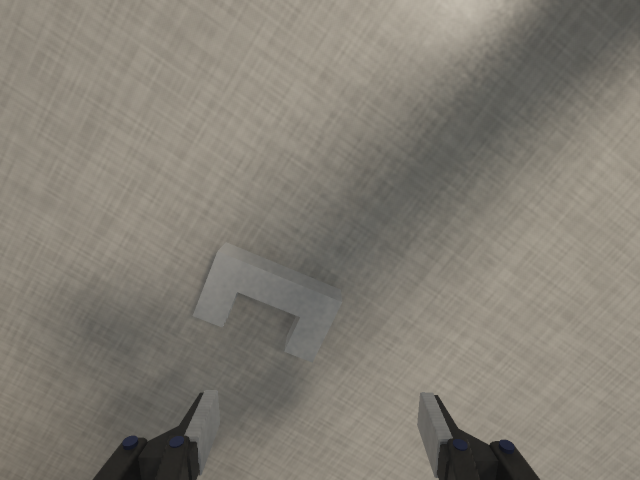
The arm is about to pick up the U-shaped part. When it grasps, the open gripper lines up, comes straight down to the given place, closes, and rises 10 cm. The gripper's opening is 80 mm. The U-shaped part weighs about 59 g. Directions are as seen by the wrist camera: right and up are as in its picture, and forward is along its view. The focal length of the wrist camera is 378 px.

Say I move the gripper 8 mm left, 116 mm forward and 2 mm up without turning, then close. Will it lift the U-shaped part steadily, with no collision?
Yes

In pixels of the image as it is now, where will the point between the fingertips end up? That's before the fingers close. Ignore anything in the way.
(308, 333)

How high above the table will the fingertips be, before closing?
10 mm

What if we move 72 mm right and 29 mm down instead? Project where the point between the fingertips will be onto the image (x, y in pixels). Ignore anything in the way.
(498, 479)
